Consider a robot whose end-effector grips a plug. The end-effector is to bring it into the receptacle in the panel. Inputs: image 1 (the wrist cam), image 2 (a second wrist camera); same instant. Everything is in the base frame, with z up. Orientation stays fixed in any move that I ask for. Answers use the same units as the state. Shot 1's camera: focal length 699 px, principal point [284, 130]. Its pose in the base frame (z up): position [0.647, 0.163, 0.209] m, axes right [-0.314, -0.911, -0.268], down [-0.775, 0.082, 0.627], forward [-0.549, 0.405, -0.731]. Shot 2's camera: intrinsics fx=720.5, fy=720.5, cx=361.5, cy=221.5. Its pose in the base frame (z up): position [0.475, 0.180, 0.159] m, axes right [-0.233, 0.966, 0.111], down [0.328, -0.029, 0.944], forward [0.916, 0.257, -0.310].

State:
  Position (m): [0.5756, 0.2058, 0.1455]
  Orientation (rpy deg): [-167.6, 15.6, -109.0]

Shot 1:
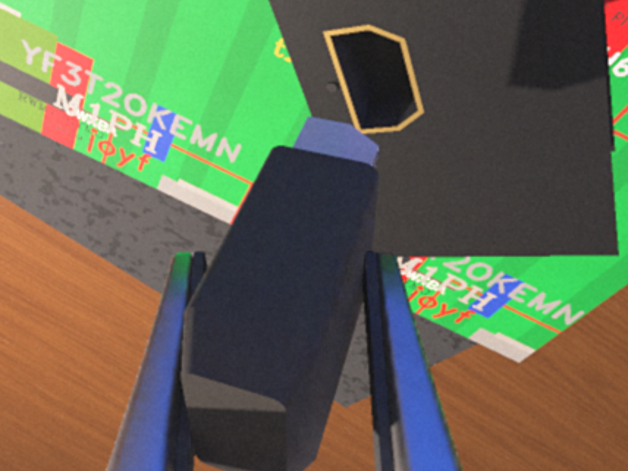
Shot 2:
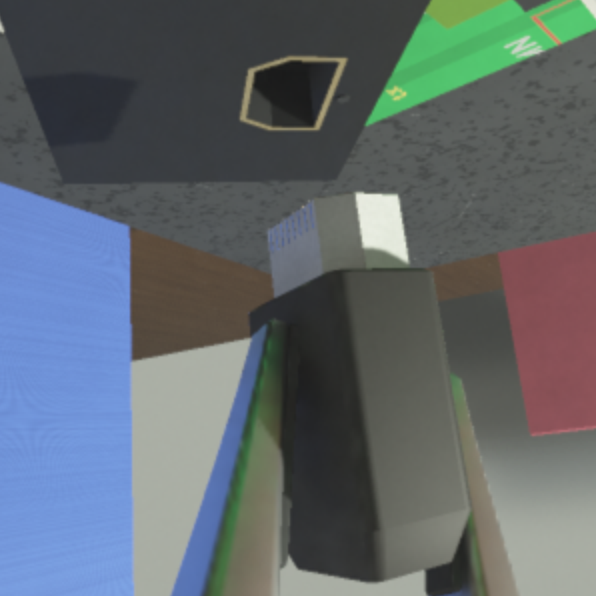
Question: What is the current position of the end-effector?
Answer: [0.5756, 0.2058, 0.1455]
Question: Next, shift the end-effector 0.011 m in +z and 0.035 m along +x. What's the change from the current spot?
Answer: [0.0350, 0.0000, 0.0110]
